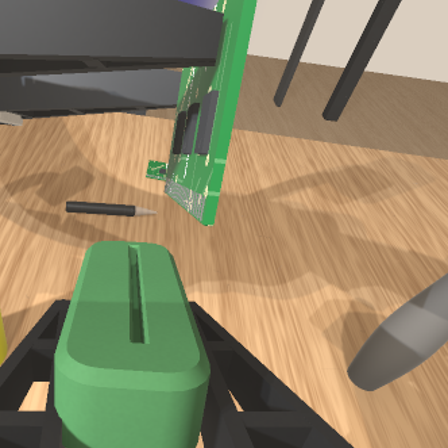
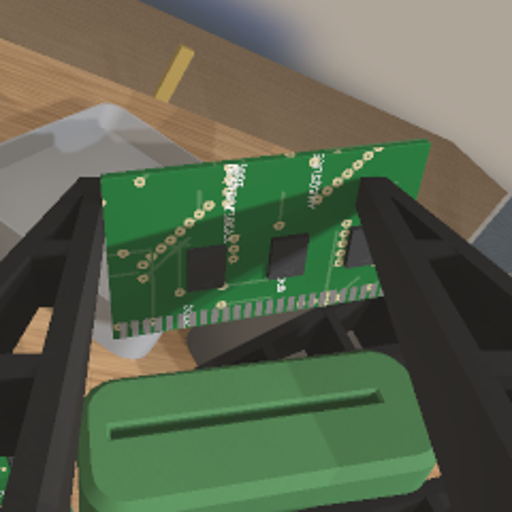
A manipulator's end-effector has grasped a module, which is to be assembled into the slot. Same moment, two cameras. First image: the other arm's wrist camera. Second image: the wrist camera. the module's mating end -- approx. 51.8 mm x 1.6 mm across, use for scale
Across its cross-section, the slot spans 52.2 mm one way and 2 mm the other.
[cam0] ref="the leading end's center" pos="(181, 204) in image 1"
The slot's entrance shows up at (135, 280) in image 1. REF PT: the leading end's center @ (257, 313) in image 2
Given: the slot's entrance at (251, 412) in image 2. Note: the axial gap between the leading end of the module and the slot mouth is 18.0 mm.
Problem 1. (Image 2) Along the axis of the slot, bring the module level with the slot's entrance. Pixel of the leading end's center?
(241, 373)

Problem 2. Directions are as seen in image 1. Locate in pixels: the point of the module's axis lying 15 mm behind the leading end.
(193, 128)

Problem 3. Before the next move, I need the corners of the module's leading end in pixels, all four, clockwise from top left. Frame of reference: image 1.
(164, 192), (170, 193), (212, 226), (201, 224)

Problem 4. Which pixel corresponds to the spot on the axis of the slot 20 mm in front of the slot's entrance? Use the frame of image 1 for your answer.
(142, 192)

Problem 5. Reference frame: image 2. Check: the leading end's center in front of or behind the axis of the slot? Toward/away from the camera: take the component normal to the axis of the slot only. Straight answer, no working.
behind

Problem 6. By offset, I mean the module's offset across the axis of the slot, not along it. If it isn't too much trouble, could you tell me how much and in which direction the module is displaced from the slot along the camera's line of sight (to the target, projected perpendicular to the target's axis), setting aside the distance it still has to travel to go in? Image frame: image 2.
7 mm away from the camera

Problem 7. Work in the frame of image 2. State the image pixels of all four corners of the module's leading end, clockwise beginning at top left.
(116, 332), (383, 289), (387, 296), (117, 339)

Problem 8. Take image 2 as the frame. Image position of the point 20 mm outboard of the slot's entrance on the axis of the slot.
(270, 345)

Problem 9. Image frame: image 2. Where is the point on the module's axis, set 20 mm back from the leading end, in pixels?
(265, 228)

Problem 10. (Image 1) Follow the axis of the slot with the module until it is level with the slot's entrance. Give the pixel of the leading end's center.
(171, 283)

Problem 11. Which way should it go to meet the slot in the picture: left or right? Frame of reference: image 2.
Right

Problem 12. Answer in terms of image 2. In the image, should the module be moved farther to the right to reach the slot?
Yes

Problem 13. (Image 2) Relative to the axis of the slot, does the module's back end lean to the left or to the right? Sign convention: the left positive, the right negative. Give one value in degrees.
+6

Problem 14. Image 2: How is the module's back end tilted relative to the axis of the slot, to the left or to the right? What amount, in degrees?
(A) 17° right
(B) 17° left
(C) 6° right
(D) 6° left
D

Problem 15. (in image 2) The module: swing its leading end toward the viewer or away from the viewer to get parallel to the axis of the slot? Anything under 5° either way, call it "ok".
ok

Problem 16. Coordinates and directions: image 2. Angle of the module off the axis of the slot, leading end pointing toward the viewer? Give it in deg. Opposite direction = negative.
+1

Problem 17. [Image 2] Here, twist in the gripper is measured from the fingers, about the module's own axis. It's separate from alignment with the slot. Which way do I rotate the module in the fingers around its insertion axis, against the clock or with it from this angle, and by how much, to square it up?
With the clock, 11°

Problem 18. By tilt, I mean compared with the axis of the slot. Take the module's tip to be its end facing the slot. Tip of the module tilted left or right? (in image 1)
Left
